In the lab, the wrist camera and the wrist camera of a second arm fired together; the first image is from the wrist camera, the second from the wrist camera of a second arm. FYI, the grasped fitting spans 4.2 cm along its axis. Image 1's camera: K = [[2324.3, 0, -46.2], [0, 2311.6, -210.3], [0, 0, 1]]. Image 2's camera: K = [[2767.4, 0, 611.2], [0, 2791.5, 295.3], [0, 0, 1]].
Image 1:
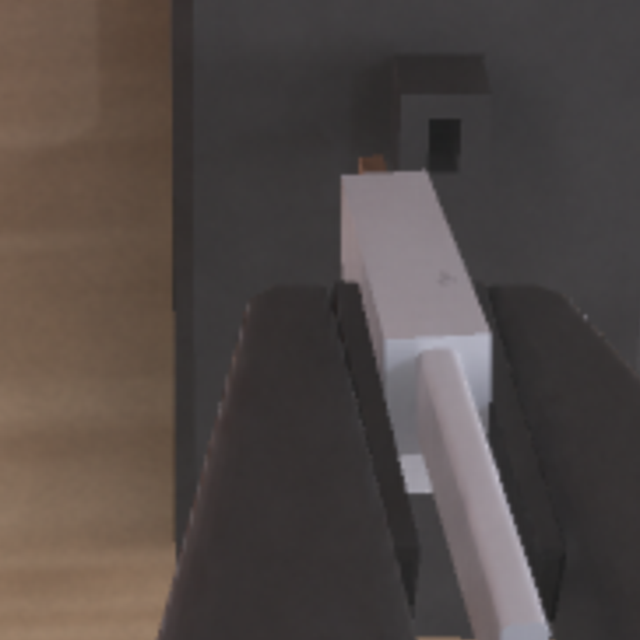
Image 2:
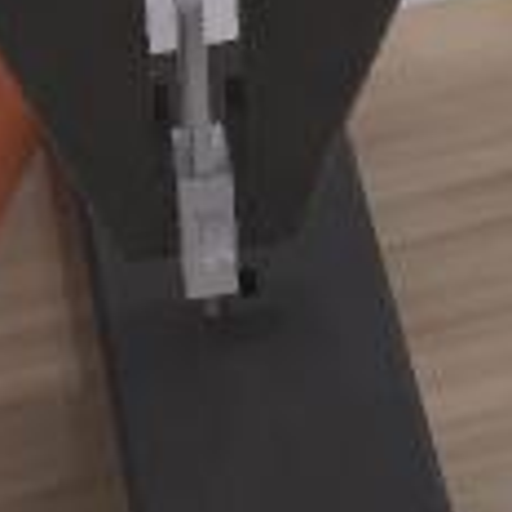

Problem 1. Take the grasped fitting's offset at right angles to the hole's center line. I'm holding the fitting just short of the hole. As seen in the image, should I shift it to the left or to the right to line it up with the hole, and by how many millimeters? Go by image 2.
To the right, 4.4 mm

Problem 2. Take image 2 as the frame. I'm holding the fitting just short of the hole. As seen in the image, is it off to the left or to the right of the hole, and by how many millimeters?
To the left, 4.4 mm

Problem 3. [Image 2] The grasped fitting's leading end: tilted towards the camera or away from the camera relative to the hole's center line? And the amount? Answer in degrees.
Towards, 1°

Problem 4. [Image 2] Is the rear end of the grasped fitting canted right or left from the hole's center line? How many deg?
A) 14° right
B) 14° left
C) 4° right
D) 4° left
C

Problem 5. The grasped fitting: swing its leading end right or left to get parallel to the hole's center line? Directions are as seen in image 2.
Right

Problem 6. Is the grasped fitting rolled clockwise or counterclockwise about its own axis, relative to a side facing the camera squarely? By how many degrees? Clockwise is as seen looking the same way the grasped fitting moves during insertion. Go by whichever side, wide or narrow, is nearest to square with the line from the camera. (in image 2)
Unclear from this view: somewhere between 15° clockwise and 29° counterclockwise. A closer look or another angle would help.

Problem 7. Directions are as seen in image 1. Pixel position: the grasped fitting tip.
(370, 179)

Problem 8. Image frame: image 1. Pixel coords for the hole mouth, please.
(444, 146)

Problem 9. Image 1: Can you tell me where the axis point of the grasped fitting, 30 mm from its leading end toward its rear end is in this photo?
(469, 500)

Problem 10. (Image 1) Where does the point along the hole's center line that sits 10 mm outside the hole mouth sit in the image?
(464, 240)

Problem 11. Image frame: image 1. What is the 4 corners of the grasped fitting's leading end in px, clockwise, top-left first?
(358, 156), (382, 154), (382, 202), (359, 204)

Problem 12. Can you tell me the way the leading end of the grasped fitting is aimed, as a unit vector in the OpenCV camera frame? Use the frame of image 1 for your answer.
[0.00, -0.38, 0.92]

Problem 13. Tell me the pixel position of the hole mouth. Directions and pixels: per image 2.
(248, 283)

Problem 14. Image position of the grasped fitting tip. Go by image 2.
(210, 305)

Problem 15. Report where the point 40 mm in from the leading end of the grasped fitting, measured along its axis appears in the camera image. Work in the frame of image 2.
(188, 7)

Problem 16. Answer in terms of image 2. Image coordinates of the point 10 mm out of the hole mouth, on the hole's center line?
(237, 216)

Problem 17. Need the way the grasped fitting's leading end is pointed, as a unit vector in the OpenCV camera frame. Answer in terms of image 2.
[-0.05, 0.71, 0.70]

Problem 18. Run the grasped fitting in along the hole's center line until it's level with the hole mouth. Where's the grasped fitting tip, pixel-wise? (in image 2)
(210, 306)

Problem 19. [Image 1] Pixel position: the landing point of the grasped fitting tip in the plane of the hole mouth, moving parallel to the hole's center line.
(370, 177)
